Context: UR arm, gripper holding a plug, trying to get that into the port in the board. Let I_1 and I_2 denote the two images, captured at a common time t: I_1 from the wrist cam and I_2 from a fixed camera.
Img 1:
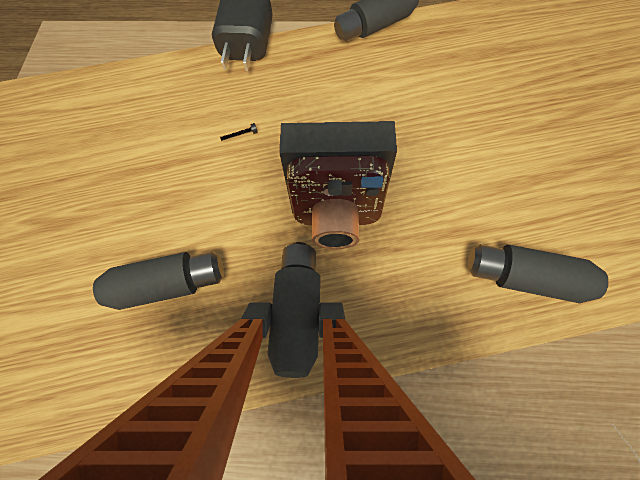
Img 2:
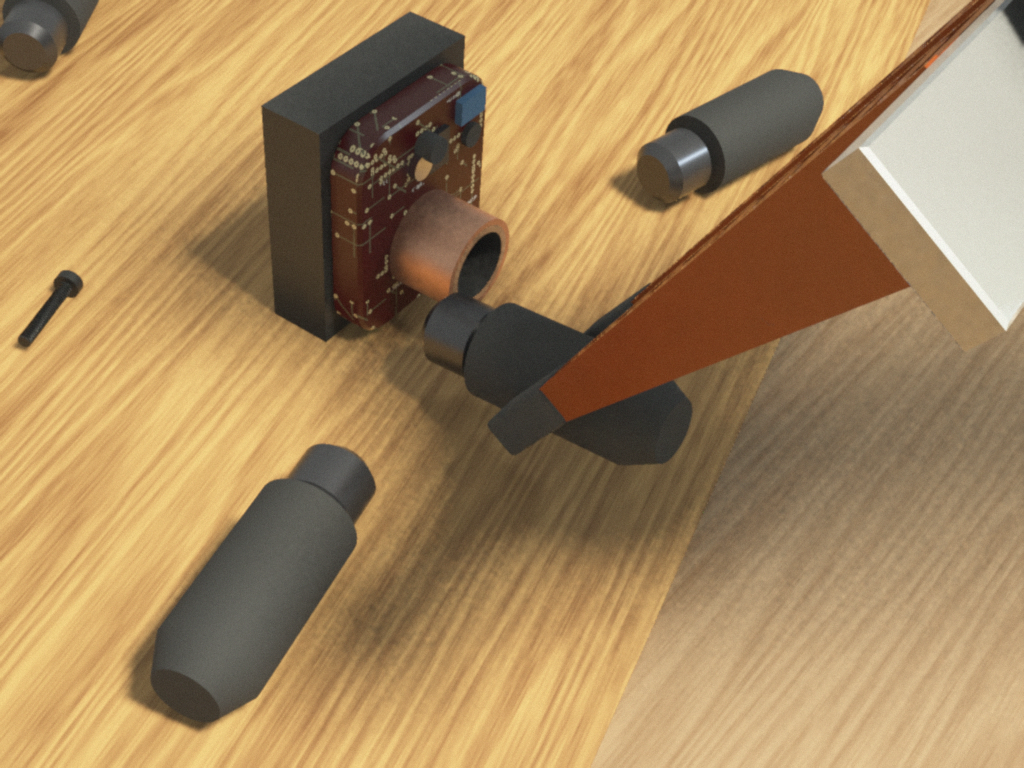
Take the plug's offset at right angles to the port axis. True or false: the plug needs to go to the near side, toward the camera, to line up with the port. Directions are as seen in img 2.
False
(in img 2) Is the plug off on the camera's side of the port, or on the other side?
the camera's side
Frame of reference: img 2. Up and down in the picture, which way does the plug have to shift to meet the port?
Up
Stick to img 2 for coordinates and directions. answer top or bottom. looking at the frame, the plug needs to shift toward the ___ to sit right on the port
top
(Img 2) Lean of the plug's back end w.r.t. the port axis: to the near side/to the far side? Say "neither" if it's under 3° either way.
near side
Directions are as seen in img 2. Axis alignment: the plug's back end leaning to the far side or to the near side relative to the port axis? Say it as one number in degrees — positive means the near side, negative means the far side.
6
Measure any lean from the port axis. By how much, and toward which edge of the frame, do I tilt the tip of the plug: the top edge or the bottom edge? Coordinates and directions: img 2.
3° toward the top edge
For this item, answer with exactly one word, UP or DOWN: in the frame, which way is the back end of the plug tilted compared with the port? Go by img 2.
UP
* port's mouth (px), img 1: (335, 240)
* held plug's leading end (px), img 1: (299, 247)
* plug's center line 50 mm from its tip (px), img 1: (292, 363)
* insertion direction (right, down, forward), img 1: [0.00, -0.92, 0.39]
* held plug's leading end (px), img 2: (438, 323)
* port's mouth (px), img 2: (479, 266)
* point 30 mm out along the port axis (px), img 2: (604, 329)
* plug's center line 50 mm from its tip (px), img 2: (653, 422)
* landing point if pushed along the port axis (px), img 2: (431, 319)
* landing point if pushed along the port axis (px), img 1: (299, 243)
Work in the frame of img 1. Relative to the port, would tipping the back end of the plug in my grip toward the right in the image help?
Yes
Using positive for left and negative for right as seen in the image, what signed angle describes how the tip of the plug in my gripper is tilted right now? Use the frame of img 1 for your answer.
-2°
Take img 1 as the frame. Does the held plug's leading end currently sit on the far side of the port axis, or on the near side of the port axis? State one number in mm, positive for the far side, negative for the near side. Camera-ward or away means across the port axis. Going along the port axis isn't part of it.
4.2
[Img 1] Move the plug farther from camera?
No
